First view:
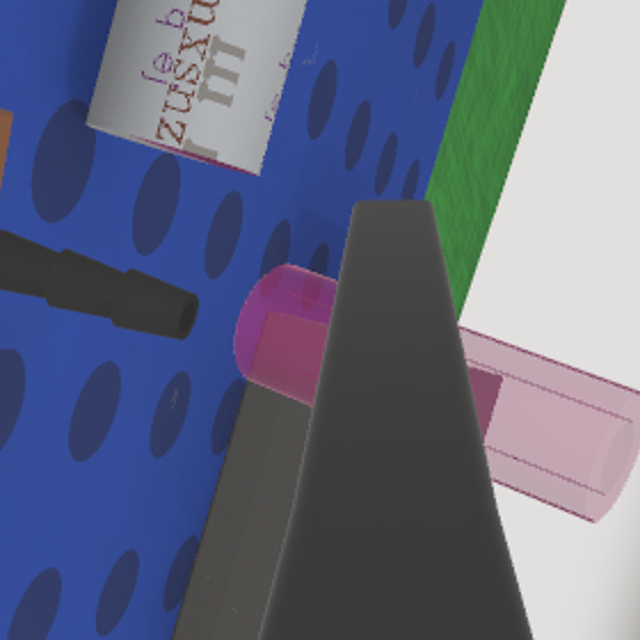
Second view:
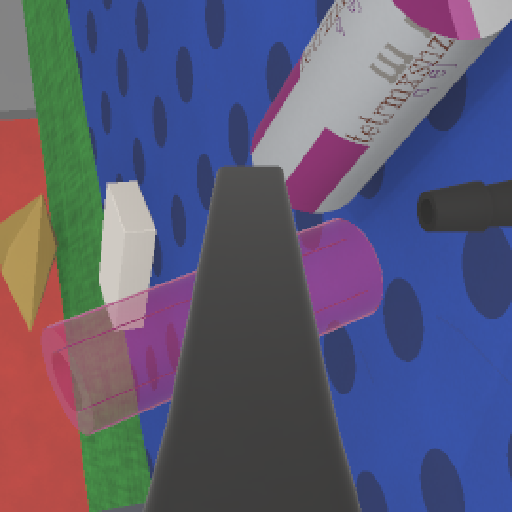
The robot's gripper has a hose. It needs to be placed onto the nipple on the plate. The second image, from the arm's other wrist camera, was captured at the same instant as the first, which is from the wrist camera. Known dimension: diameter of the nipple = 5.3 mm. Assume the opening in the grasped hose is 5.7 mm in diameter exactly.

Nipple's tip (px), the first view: (188, 317)
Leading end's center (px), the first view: (270, 322)
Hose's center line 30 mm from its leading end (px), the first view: (604, 452)
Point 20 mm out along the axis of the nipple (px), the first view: (407, 384)
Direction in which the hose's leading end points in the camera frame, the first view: [-0.84, -0.33, 0.43]
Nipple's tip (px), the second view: (426, 211)
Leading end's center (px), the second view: (353, 266)
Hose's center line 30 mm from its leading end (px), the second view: (76, 377)
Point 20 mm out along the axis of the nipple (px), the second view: (238, 230)
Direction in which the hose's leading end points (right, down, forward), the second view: [0.84, -0.34, 0.43]
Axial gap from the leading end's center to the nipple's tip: 8.4 mm
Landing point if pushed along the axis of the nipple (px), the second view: (429, 257)
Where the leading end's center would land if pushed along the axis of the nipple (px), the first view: (176, 293)
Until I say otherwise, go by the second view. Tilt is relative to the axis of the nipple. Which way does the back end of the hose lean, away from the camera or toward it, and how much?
Toward the camera, 7.7 degrees.
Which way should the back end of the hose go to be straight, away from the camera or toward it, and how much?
Away from the camera, 7.7 degrees.
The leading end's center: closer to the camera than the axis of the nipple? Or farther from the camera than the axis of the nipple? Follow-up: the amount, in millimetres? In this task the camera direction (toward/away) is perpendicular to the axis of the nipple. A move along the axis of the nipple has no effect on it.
Farther, 0.4 mm
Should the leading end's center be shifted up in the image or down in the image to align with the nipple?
Up
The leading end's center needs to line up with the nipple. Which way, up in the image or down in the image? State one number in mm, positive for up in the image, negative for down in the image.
4.6
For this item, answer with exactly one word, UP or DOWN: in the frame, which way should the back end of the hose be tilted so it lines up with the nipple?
UP
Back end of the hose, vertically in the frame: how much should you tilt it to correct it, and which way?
13.0°, up
